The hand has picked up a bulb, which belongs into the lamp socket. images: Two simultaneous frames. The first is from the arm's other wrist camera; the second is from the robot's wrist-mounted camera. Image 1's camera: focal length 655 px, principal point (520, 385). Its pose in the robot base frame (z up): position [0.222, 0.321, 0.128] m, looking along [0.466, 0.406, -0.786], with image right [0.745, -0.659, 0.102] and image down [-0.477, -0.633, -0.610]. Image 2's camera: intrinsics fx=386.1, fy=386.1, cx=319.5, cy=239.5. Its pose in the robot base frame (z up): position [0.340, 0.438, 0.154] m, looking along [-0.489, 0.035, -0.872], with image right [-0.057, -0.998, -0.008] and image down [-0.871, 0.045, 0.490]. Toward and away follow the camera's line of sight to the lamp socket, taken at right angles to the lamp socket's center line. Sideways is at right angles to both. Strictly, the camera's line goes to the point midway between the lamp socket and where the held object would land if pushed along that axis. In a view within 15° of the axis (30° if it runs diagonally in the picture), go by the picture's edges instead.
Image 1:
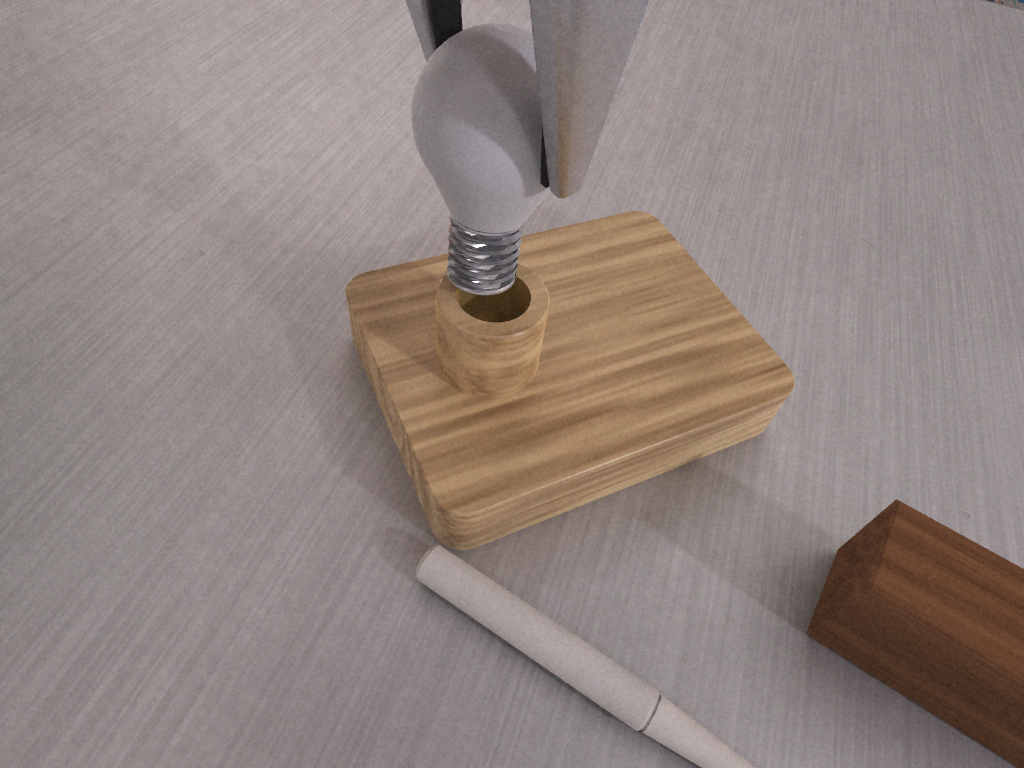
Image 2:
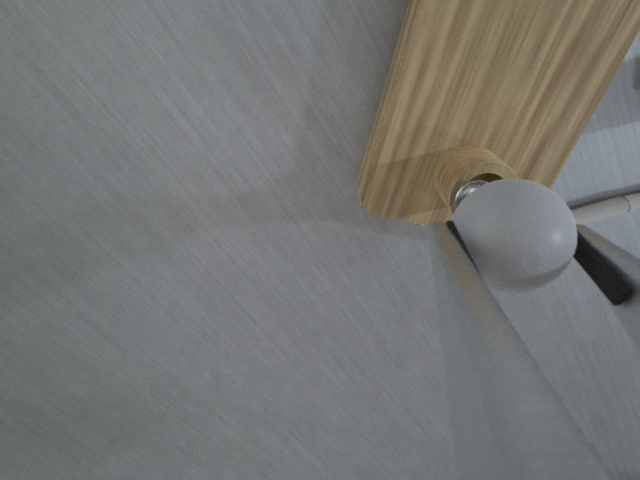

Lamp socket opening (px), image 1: (493, 294)
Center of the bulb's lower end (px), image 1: (481, 276)
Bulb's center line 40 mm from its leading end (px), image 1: (503, 62)
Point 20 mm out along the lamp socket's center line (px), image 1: (501, 213)
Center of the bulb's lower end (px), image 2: (475, 200)
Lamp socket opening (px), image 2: (483, 194)
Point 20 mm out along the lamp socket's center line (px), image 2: (509, 222)
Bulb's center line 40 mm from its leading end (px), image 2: (522, 251)
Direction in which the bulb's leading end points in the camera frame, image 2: [0.11, -0.38, 0.92]
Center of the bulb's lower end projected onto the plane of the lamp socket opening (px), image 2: (473, 197)
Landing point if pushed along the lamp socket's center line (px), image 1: (480, 286)
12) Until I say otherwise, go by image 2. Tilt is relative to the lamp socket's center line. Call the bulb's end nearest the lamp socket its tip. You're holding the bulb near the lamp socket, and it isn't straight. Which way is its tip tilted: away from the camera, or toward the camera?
away
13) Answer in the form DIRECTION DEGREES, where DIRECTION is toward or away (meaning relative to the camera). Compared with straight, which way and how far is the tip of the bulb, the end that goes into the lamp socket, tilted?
away 9
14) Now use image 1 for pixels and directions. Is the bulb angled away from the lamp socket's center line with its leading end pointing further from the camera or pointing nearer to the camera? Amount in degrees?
Nearer, 9°
